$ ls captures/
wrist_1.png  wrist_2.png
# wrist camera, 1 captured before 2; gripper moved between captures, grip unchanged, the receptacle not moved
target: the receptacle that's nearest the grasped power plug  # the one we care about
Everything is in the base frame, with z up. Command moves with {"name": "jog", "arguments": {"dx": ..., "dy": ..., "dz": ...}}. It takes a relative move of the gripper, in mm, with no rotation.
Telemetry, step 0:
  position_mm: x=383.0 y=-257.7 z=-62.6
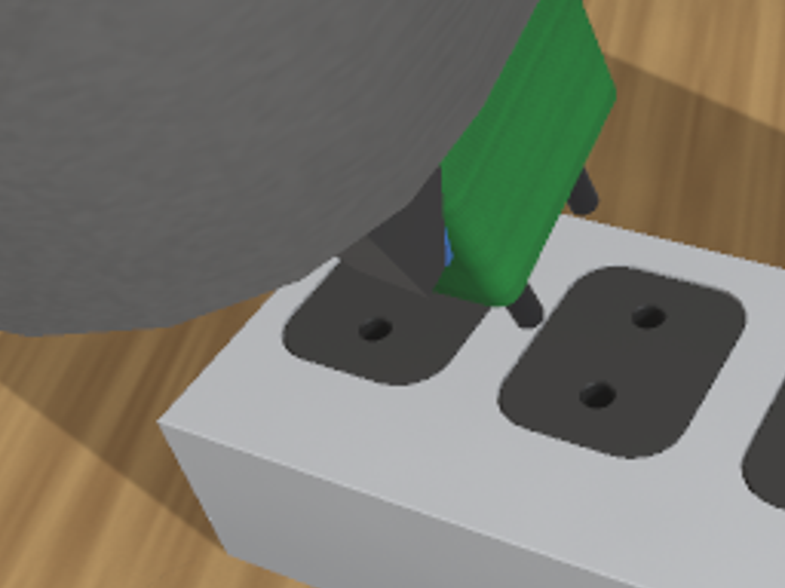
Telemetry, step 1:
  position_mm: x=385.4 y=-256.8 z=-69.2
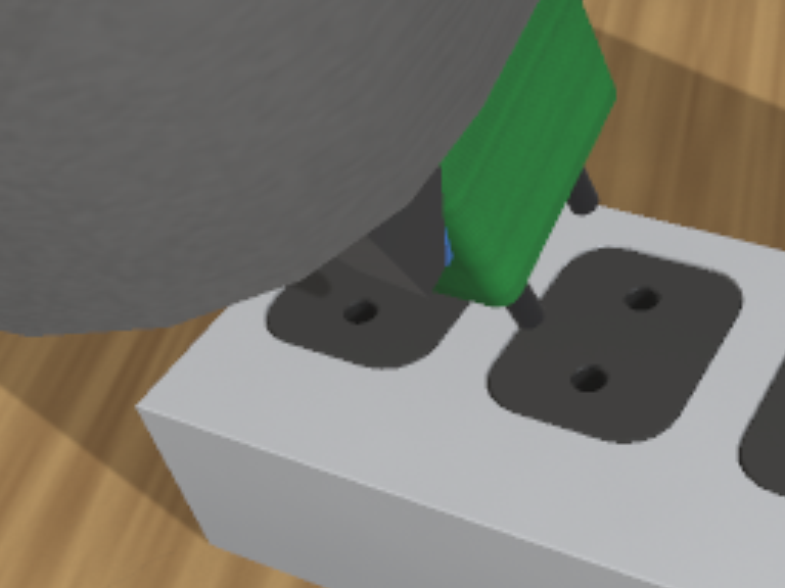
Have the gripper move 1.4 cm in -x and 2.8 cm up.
{"name": "jog", "arguments": {"dx": -14.0, "dy": 0.0, "dz": 28.0}}

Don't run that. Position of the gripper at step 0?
x=383.0 y=-257.7 z=-62.6
